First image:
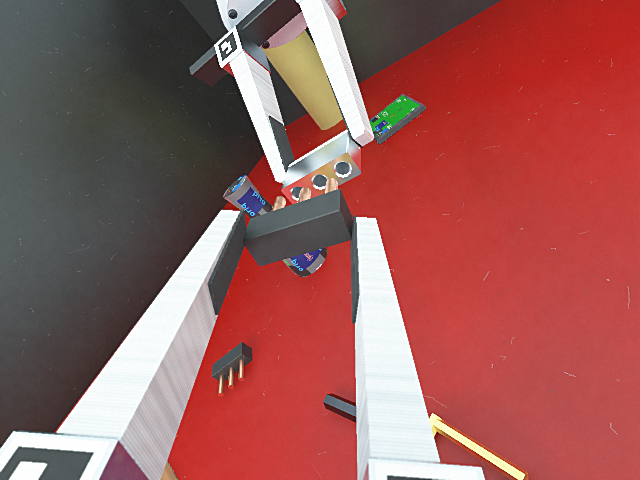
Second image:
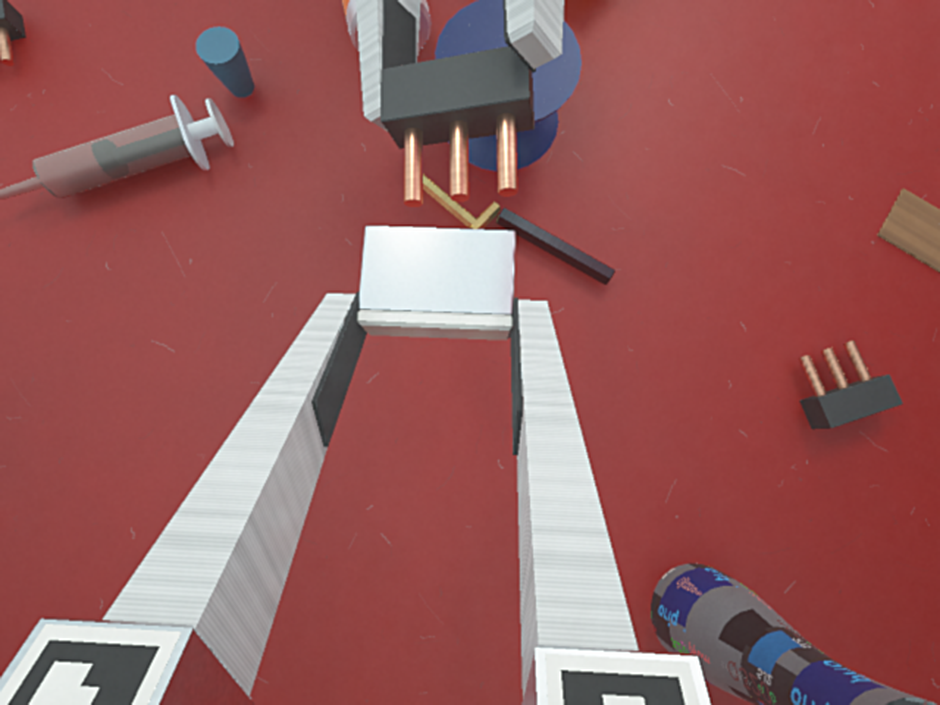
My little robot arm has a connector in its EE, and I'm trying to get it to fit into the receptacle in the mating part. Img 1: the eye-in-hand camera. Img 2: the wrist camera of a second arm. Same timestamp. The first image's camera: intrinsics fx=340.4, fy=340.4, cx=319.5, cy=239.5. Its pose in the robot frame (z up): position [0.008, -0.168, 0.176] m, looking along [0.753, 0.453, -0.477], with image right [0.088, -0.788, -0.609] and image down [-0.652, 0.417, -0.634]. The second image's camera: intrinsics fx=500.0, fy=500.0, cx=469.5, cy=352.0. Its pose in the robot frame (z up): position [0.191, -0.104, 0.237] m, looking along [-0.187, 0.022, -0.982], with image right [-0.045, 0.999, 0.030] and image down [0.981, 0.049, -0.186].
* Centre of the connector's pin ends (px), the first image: (305, 192)
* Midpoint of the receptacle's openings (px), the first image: (319, 181)
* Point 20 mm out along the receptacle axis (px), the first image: (315, 208)
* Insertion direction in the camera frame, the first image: [0.08, -0.66, 0.75]
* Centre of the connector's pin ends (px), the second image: (459, 197)
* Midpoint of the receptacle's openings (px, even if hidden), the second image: (441, 239)
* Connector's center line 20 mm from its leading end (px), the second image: (458, 123)
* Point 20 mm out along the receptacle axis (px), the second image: (446, 166)
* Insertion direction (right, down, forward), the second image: [-0.04, 0.98, -0.19]
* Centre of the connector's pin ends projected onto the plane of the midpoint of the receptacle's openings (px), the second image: (457, 234)
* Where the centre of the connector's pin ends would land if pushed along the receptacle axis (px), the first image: (308, 180)
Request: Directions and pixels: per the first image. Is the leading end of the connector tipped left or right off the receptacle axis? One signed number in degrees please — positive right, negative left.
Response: -1
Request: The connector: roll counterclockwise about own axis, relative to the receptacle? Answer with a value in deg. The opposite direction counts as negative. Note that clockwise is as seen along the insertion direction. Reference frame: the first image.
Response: -12
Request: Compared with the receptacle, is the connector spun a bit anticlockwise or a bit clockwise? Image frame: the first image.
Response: clockwise
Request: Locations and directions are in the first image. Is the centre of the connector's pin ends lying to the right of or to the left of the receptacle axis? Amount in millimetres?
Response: 5.3 mm left
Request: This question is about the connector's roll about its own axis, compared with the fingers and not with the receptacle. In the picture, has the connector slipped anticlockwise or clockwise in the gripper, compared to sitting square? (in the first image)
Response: anticlockwise
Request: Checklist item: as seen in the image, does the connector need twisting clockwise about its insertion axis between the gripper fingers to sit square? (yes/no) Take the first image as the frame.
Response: Yes
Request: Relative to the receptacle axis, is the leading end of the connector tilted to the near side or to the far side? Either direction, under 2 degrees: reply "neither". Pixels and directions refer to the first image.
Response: Far side
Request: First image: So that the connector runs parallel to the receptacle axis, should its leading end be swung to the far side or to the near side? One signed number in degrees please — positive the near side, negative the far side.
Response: 4
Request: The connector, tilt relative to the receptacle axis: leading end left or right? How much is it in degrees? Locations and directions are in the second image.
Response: 3 degrees right
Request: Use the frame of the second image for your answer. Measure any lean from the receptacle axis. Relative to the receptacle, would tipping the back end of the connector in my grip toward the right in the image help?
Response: Yes
